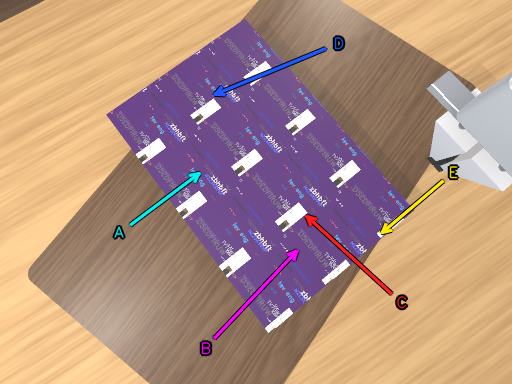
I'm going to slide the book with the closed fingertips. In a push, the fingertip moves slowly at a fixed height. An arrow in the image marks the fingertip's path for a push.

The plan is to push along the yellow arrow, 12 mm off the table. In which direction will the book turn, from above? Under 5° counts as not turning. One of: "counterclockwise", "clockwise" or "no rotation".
clockwise
